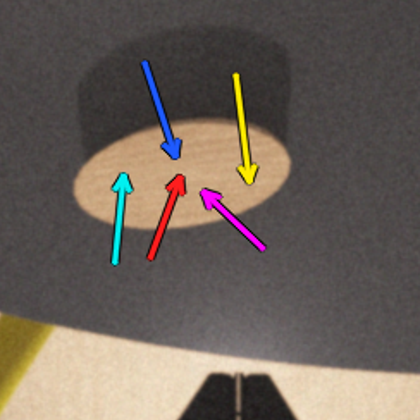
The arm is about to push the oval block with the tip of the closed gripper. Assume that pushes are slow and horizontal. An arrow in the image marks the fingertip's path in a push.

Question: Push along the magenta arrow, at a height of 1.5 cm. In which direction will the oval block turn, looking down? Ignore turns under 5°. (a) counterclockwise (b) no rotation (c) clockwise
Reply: b
